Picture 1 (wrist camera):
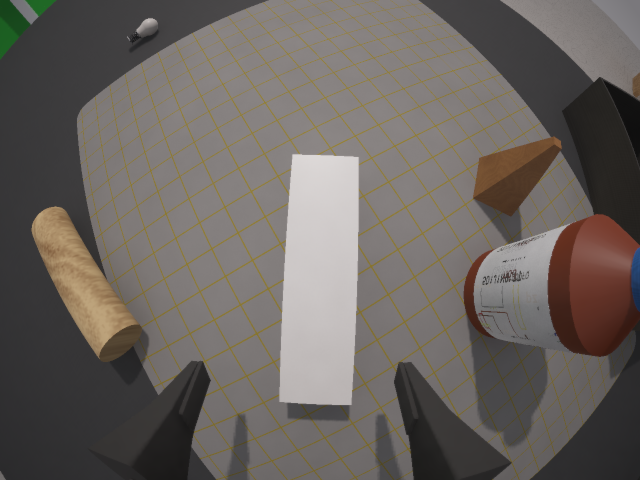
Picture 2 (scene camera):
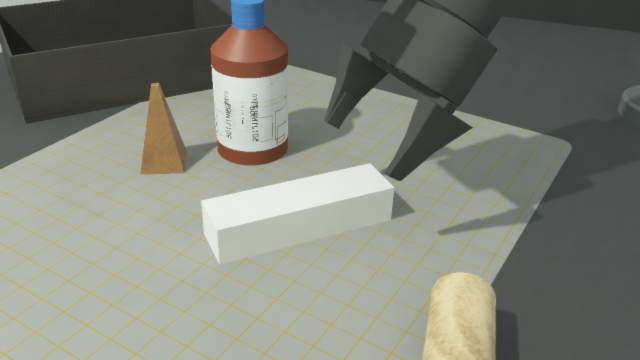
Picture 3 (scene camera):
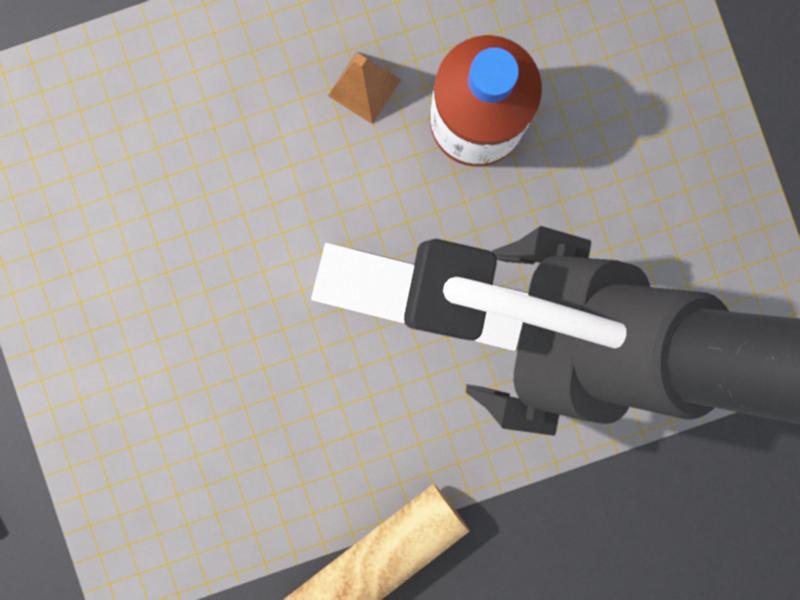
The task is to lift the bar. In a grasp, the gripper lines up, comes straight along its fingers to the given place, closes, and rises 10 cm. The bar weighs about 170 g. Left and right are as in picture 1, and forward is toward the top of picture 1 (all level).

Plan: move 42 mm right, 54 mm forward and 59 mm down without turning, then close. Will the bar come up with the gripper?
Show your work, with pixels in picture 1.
Open fingertips: (306, 266) and (432, 263)
Their height above the table: 7 mm
Way in: a finger hits the bar at (303, 307).
Answer: No
